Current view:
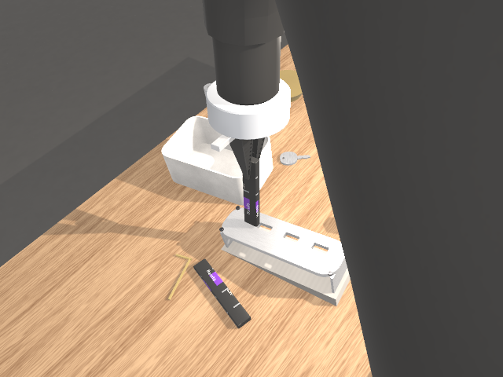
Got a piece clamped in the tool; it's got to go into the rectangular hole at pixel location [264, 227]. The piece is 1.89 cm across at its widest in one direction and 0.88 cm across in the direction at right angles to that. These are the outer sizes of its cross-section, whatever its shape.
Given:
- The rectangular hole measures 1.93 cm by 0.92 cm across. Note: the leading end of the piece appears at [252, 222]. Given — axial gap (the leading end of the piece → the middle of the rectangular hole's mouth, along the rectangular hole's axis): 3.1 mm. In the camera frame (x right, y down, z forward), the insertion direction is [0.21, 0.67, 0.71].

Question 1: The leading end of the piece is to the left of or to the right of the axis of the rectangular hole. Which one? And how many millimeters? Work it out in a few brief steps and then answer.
Tip at [252, 222], rectangular hole at [264, 227]
Gap along the axis ≈ 3.1 mm
Pushed straight in, it lands at [252, 223]
Its miss has a component of 10.4 px left
Scale that way ≈ 0.79 px/mm
Offset = 10.4 / 0.79 = 13.2 mm
Answer: 13.2 mm left
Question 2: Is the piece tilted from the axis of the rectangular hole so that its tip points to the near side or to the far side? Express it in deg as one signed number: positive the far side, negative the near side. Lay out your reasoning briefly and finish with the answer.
Tip at [252, 222]
50 mm back along its center line: [251, 193]
If it were straight, that would be at [243, 196]
The difference has a component of 1.0 px to the far side
At about 0.61 px/mm, that's 1.0 / 0.61 = 1.6 mm
Its back end leans asin(1.6 / 50) = 2° that way, so its tip points to the near side
Answer: -2
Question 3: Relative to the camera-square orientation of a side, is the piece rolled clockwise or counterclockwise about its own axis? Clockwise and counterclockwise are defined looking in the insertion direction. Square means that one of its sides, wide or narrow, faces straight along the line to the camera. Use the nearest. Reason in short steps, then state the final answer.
Across its tip, its midline runs from [246, 219] to [258, 225]
Square to the camera, that would run from [245, 222] to [259, 222]
So it's rolled about 34° clockwise
Answer: clockwise
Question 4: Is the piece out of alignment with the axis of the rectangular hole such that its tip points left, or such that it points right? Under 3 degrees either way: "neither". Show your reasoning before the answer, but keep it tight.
Tip at [252, 222]
50 mm back along its center line: [251, 193]
If it were straight, that would be at [243, 196]
The difference has a component of 8.1 px right
At about 0.85 px/mm, that's 8.1 / 0.85 = 9.5 mm
Its back end leans asin(9.5 / 50) = 11° that way, so its tip points left
Answer: left
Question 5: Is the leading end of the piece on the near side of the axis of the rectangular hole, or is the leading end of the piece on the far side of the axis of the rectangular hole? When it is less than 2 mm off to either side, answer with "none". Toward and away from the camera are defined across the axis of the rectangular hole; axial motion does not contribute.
far side
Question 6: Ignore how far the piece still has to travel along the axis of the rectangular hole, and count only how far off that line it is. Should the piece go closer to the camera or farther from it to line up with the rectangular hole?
Closer
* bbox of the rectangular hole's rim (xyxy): [256, 222, 273, 232]
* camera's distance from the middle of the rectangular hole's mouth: 50.5 cm
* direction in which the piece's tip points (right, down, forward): [0.03, 0.74, 0.68]
